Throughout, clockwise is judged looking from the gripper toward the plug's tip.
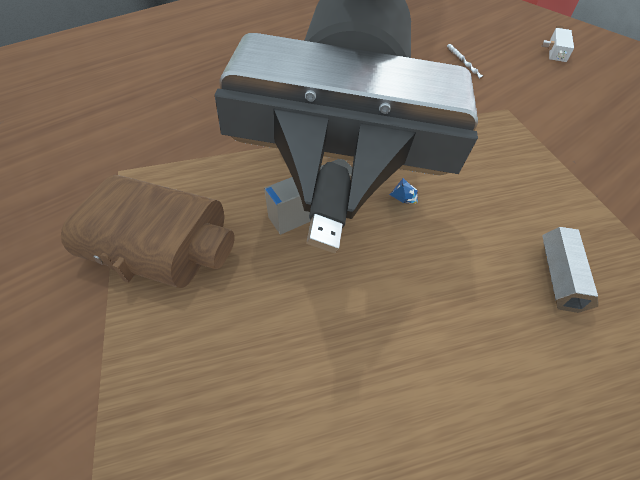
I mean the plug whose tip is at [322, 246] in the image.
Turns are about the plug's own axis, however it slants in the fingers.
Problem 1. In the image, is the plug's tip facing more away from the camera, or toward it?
Toward
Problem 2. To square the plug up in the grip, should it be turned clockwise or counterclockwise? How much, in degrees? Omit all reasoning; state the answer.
17° clockwise
